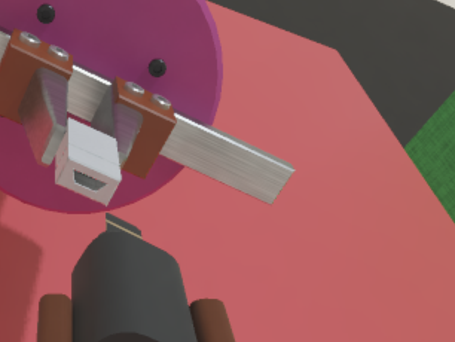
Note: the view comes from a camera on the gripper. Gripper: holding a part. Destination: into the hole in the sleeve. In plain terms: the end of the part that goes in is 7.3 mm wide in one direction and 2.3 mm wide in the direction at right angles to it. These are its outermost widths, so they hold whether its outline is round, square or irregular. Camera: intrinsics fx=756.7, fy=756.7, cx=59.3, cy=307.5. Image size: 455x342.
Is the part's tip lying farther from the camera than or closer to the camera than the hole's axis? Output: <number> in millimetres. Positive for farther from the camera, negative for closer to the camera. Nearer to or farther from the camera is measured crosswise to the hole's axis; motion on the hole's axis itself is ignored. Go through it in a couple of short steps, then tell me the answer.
Tip at [119, 223], hole at [88, 182]
Gap along the axis ≈ 22.6 mm
Pushed straight in, it lands at [113, 172]
Its miss has a component of 7.2 px closer to the camera
Scale that way ≈ 4.54 px/mm
Offset = 7.2 / 4.54 = 1.6 mm
=> -1.6
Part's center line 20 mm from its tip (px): [126, 281]
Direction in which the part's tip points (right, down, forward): [0.01, -0.55, 0.83]
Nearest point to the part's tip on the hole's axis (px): [90, 233]
